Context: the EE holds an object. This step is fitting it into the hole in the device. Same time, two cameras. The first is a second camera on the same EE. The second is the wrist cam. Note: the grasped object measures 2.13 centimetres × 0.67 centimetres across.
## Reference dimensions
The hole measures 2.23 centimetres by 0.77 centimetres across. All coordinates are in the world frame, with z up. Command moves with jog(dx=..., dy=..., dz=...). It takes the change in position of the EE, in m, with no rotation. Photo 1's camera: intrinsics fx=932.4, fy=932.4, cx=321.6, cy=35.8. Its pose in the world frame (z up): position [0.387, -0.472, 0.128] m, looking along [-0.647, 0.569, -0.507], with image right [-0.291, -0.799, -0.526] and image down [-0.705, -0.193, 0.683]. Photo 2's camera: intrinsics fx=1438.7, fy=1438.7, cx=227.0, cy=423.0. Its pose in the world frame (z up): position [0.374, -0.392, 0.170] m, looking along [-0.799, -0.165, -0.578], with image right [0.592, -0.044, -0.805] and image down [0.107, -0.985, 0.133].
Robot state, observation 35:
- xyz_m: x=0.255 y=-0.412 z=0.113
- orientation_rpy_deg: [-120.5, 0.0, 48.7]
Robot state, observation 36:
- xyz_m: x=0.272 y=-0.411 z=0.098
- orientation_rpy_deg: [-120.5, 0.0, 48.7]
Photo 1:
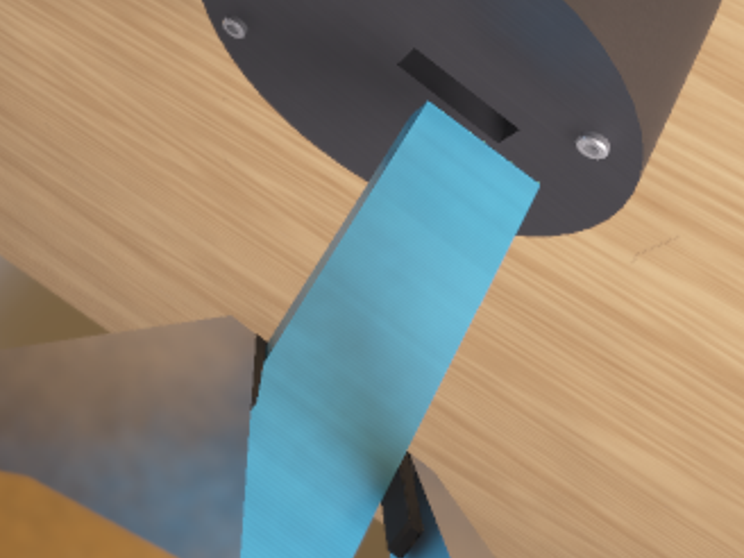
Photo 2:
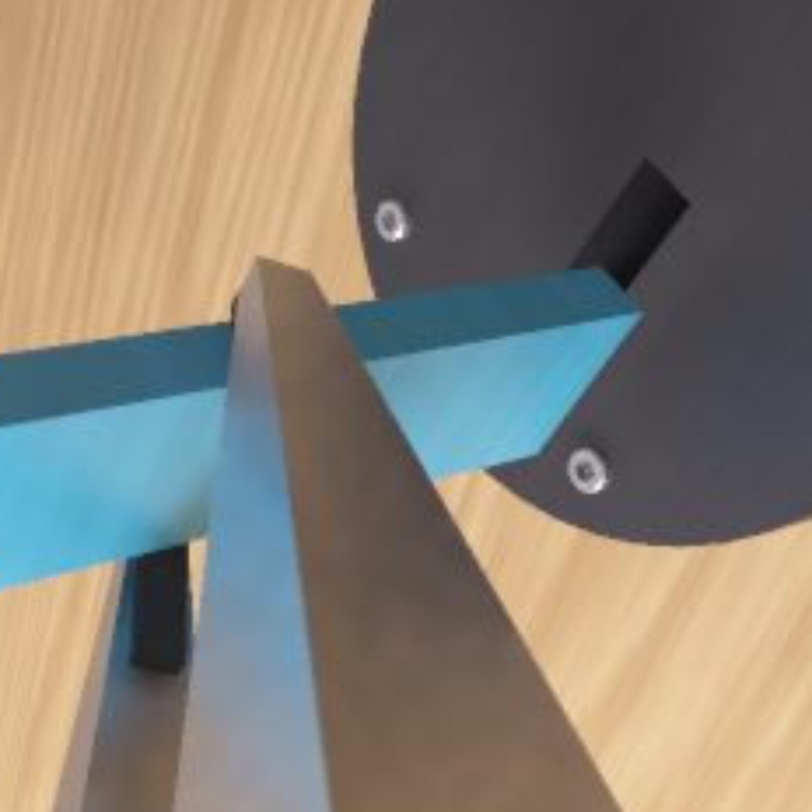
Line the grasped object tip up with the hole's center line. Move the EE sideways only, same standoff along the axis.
jog(dx=-0.004, dy=0.010, dz=0.000)

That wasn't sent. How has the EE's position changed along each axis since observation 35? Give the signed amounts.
x=0.017 y=0.001 z=-0.015

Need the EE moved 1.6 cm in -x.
jog(dx=-0.016, dy=0.000, dz=0.000)
